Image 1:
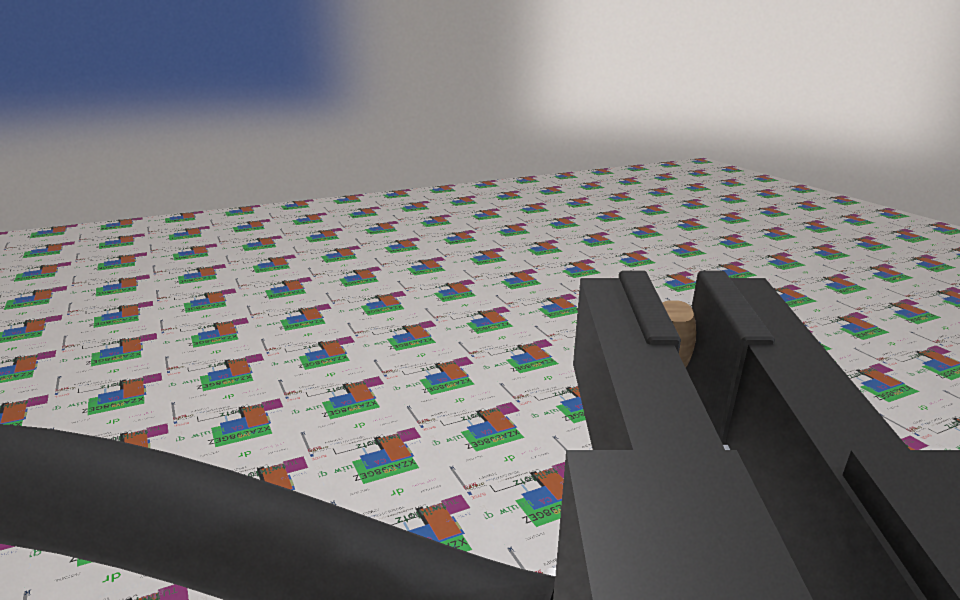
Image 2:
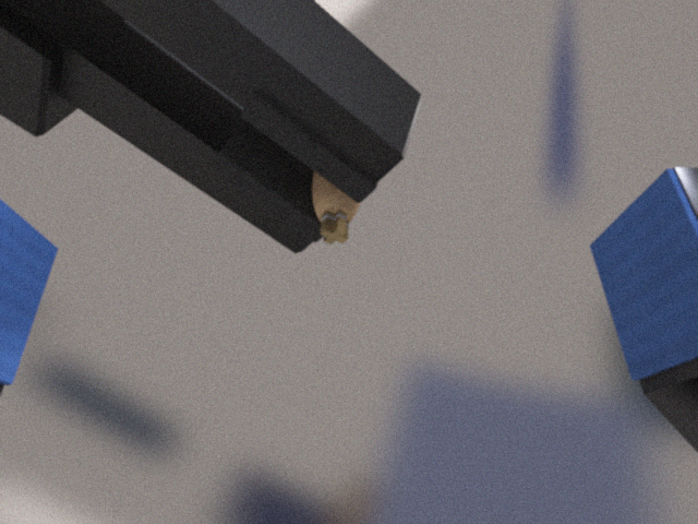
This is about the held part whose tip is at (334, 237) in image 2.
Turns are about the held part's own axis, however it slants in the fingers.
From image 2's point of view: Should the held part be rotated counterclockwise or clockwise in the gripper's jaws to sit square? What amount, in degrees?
0°
